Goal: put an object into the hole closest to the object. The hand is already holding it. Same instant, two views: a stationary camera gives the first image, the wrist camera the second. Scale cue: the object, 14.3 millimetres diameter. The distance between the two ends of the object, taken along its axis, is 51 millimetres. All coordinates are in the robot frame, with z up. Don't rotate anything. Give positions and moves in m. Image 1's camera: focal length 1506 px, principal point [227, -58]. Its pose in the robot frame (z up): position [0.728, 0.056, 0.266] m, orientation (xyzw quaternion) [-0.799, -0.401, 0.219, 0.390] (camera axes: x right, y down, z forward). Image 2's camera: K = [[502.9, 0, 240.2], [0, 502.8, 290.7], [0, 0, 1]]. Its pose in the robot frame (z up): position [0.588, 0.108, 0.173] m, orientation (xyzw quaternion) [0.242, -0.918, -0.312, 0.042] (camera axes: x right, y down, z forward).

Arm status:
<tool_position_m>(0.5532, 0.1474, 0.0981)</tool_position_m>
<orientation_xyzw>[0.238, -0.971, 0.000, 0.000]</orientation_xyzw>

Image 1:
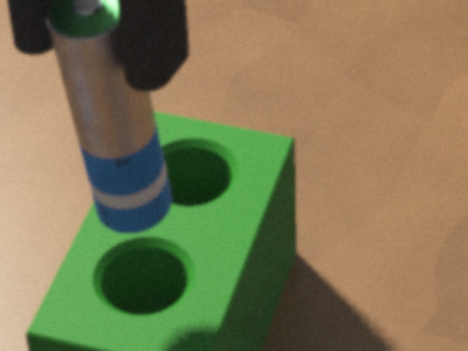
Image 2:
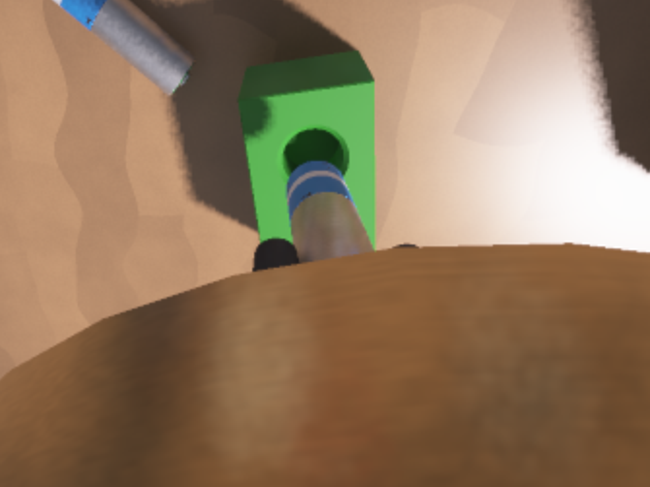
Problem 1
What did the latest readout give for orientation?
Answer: [0.238, -0.971, 0.000, 0.000]
